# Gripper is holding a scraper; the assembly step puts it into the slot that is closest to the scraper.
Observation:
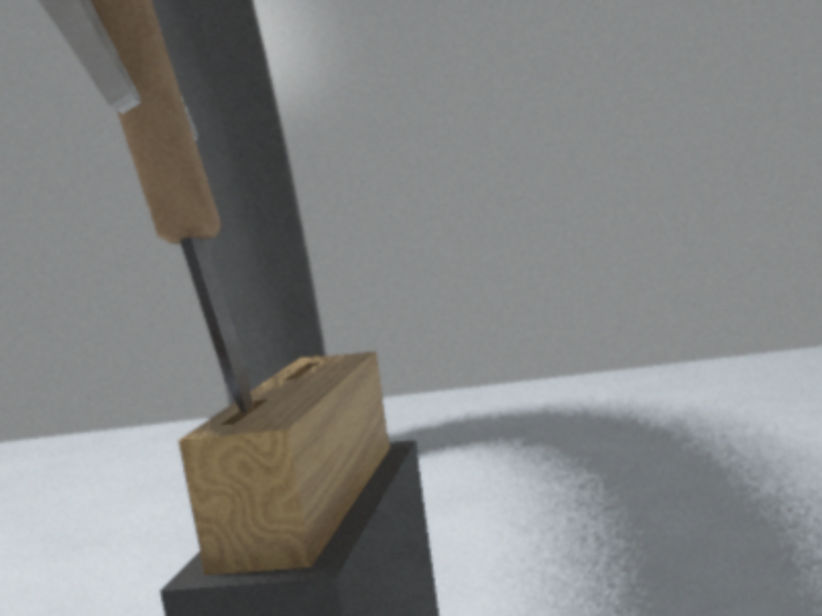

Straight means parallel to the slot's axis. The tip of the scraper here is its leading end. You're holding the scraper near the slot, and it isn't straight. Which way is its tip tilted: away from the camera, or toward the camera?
toward
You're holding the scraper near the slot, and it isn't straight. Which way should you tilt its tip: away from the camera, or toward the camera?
away
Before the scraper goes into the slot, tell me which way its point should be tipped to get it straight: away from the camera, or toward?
Away
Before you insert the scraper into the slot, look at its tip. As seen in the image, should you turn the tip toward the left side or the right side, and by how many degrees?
The left side, 7 degrees
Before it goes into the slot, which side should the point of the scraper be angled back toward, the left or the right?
It should be angled back toward the left.
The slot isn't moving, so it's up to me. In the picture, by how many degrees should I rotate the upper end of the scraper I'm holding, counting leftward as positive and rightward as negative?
-7°
